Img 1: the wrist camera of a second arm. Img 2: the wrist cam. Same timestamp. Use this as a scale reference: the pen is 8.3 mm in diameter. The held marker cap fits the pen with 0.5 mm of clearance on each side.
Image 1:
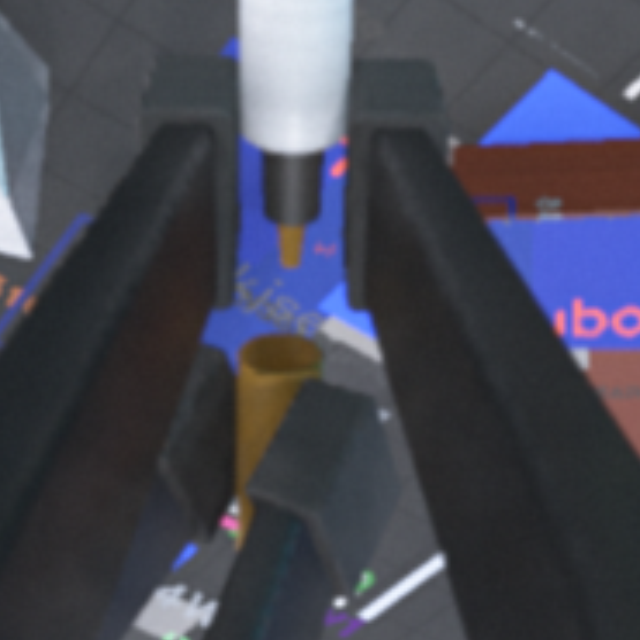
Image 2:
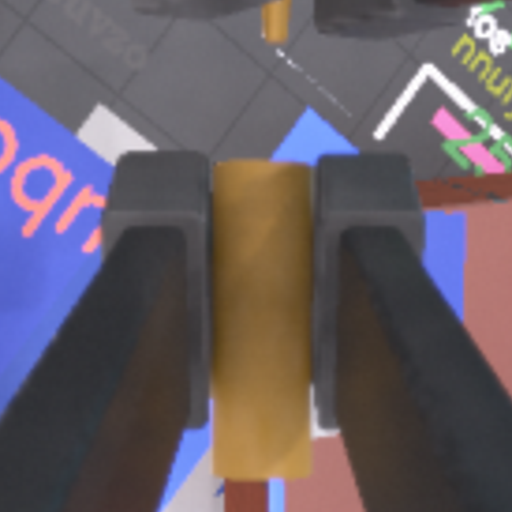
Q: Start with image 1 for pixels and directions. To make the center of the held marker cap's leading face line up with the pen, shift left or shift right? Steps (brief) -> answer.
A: Leading end at (280, 353), pen at (290, 264)
Gap along the axis ≈ 14.2 mm
Pushed straight on, it lands at (281, 261)
Its miss has a component of 9.3 px left
Scale that way ≈ 7.63 px/mm
Offset = 9.3 / 7.63 = 1.2 mm
Final answer: right
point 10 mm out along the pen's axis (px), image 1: (289, 330)
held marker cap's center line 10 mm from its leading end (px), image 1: (279, 414)
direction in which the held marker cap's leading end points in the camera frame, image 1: [0.03, -0.91, -0.41]
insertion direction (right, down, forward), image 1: [0.03, -0.91, -0.41]
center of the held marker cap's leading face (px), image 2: (262, 164)
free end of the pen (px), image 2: (275, 41)
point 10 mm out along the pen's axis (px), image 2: (275, 127)
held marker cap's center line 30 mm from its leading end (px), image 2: (262, 423)
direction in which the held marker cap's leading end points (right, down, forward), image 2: [0.00, -1.00, 0.00]
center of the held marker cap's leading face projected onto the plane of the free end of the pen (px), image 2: (263, 41)
